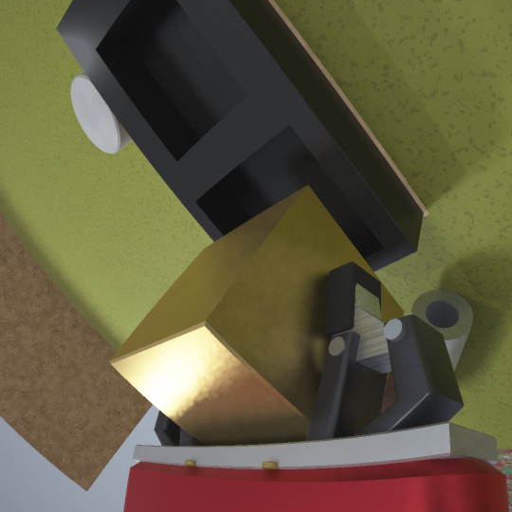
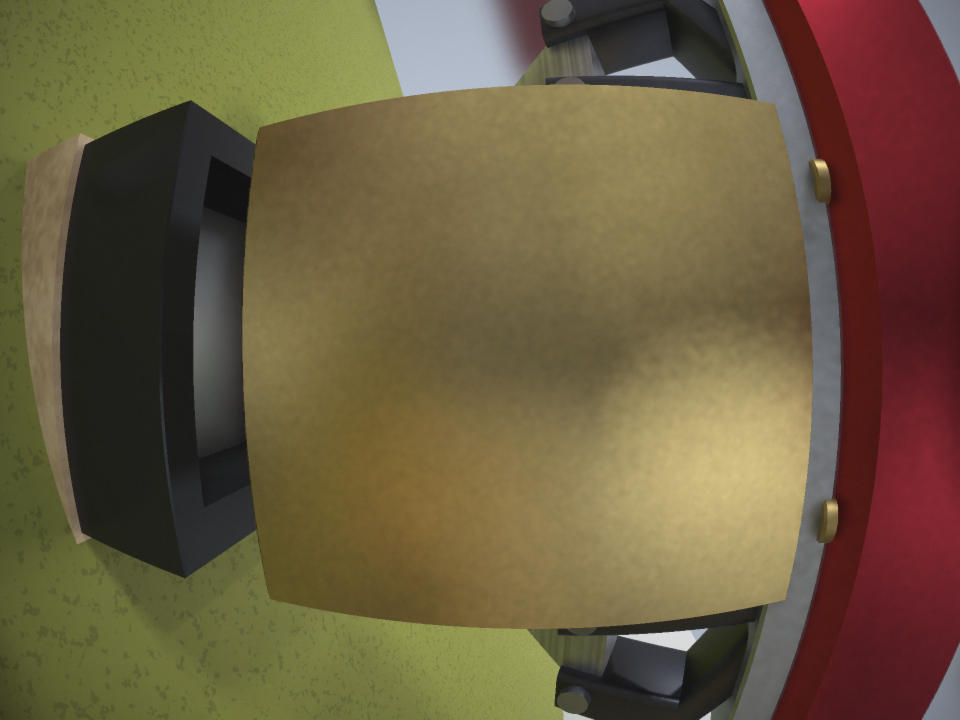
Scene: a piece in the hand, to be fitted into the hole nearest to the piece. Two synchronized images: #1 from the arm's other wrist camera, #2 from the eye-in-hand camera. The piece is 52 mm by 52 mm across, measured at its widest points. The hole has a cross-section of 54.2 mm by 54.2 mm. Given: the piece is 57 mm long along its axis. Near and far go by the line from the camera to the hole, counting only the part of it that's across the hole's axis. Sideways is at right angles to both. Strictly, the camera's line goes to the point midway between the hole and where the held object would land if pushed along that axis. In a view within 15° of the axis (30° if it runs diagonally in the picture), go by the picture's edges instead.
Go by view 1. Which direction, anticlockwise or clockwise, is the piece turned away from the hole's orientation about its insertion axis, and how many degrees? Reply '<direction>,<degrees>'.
clockwise,2.0
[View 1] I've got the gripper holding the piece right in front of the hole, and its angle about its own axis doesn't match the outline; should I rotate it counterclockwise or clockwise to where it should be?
Rotate it 2.0° counterclockwise.
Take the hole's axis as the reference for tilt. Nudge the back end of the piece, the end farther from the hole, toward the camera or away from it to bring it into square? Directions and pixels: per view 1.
Toward the camera
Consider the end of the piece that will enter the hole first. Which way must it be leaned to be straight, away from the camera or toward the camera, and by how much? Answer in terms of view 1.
Away from the camera, 3.0°
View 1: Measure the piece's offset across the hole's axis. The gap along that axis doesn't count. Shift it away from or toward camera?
Toward
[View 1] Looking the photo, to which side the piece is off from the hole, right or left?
Right
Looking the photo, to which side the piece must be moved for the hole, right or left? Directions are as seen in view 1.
Left
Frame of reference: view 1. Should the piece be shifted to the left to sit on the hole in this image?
Yes
